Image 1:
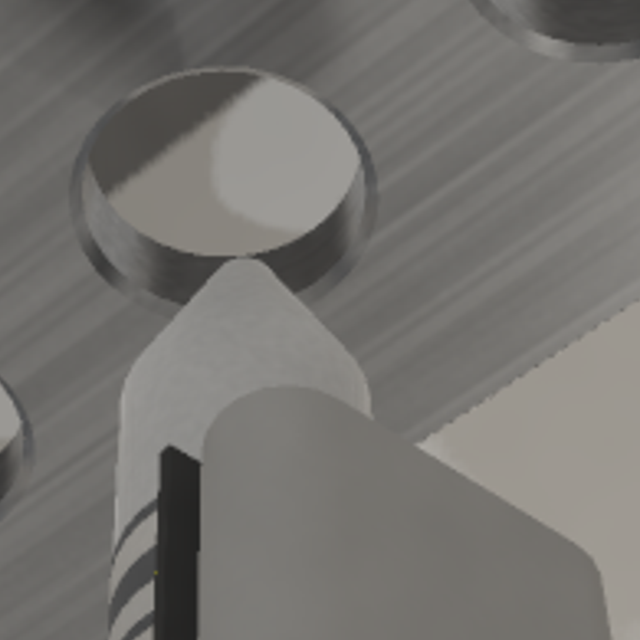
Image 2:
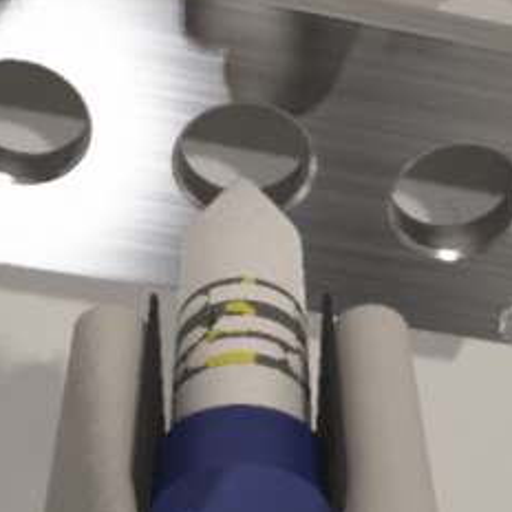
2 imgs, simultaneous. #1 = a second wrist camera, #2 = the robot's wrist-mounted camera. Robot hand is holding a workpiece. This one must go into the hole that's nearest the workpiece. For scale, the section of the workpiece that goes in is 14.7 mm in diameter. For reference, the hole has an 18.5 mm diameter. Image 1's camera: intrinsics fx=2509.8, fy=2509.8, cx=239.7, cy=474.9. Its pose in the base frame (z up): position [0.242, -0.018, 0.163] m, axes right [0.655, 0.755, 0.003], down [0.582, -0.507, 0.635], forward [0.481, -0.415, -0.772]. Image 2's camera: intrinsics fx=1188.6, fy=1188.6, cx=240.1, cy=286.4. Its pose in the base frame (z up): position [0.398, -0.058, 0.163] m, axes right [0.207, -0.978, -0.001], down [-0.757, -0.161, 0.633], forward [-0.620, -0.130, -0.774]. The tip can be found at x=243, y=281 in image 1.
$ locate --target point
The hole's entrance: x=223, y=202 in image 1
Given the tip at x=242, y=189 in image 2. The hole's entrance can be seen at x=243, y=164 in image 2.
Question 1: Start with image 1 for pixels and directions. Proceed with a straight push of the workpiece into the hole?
Yes. It's lined up and straight, so guide it straight in.
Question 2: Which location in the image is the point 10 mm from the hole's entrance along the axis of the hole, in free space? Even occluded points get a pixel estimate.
x=223, y=291
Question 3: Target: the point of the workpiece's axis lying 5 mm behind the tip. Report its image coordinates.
x=244, y=329
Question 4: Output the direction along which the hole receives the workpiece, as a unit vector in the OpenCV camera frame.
[0.00, -0.64, 0.77]
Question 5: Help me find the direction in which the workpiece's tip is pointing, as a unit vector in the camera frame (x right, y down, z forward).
[-0.01, -0.64, 0.77]
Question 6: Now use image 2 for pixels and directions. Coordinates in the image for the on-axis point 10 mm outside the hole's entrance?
x=243, y=206
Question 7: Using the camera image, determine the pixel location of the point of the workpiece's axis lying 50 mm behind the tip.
x=241, y=476
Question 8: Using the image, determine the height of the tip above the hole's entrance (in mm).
8.1 mm
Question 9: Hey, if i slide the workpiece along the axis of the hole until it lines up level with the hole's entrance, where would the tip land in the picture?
x=242, y=156
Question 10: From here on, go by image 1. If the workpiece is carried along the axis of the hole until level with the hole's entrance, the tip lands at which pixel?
x=243, y=210
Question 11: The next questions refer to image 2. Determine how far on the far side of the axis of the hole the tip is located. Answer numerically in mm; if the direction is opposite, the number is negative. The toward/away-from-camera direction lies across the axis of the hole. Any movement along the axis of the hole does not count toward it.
-1.4
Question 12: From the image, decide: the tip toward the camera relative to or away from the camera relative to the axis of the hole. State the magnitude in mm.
toward, 1.4 mm
